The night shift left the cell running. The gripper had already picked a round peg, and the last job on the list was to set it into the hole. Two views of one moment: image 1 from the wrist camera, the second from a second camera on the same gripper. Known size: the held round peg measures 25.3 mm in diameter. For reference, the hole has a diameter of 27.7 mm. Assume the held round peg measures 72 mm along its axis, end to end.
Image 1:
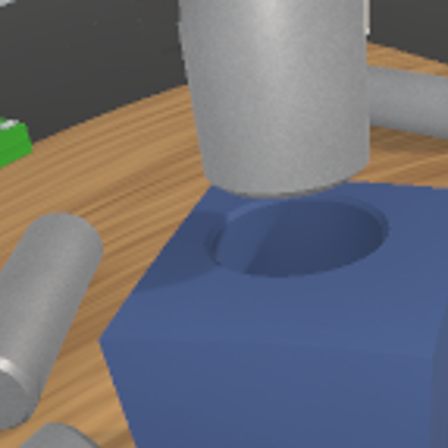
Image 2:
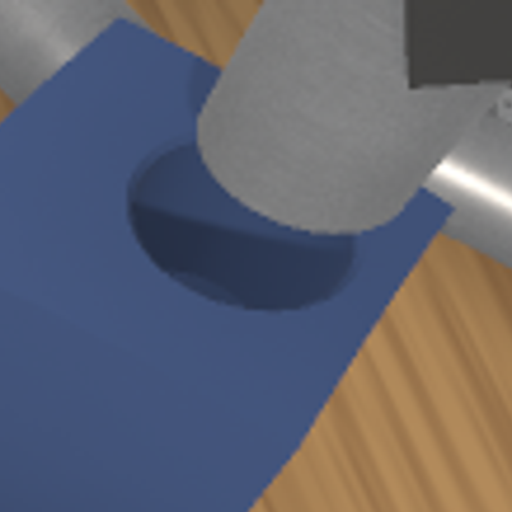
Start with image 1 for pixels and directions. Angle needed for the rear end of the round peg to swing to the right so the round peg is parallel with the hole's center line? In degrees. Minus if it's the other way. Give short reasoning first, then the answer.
Bottom at (287, 169)
20 mm back along its center line: (275, 54)
If it were straight, that would be at (275, 54)
The difference has a component of 0.0 px to the right
At about 7.19 px/mm, that's 0.0 / 7.19 = 0.0 mm
Its rear end leans asin(0.0 / 20) = 0° that way
Final answer: 0
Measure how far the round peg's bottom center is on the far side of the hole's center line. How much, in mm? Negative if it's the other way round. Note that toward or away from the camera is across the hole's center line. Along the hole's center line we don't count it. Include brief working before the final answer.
Image 1: bottom at (287, 169), hole at (296, 230)
Image 2: bottom at (301, 159), hole at (250, 214)
Let g be the gap along the axis, d the offset away from image 1's camera, and s the offset to the right in image 1
s ≈ -0.3 mm
In image 1 it looks 10.2 mm out along the axis: 0.88 g + 0.47 d = 10.2
In image 2 it looks 1.5 mm across the axis (right is positive): 0.98 d + 0.21 s = 1.5
Solving: g = 10.7 mm, d = 1.6 mm
Final answer: 1.6
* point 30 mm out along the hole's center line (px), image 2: (367, 41)
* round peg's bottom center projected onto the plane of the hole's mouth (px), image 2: (263, 216)
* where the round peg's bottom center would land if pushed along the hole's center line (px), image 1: (293, 226)
